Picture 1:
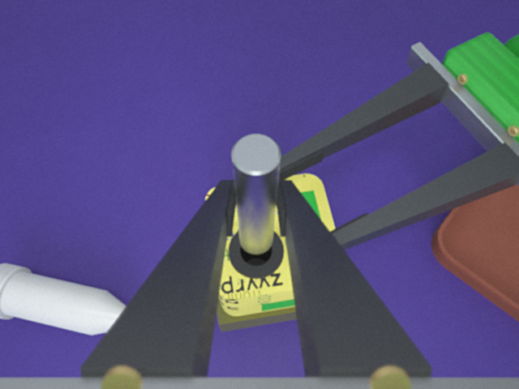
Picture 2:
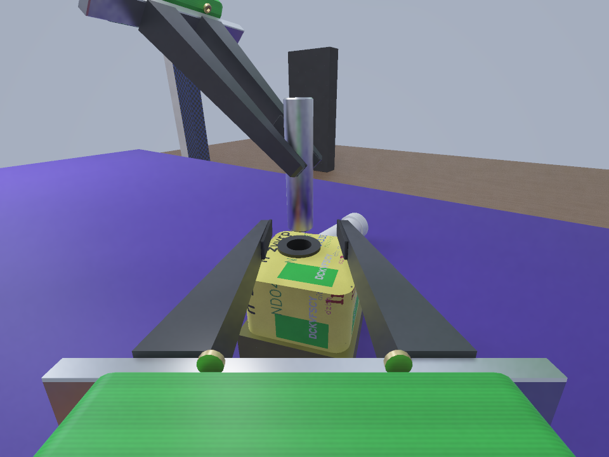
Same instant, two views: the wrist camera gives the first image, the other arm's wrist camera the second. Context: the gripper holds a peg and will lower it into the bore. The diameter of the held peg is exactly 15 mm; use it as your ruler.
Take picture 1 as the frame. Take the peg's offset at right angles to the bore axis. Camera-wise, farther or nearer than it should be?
Farther
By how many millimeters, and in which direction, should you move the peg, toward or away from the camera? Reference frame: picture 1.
1 mm toward the camera
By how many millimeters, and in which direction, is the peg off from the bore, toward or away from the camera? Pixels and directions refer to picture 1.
1 mm away from the camera
